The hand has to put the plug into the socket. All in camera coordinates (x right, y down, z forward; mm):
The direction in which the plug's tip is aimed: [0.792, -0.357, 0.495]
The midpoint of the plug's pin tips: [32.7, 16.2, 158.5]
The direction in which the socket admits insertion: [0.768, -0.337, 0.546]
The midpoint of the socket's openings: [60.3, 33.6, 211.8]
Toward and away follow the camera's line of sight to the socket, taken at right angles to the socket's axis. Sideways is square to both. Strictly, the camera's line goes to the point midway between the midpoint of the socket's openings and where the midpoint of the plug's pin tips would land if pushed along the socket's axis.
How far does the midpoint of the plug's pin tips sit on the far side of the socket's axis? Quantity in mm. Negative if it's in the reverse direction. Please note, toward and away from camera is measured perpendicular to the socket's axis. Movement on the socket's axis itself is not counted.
-41.0

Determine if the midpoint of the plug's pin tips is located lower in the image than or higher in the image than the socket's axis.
higher

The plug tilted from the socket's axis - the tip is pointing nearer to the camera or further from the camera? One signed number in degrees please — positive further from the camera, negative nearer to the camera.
-3.4
